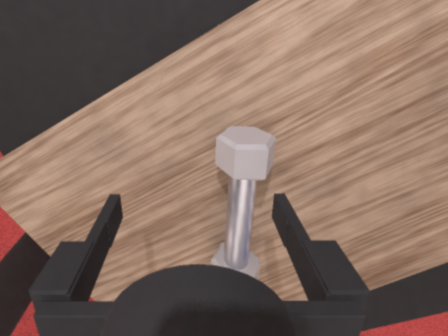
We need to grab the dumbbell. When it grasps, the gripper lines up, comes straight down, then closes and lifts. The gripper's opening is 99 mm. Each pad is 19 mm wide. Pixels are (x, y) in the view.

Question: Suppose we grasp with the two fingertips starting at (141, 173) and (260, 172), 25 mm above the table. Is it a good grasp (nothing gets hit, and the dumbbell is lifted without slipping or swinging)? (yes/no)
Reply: no
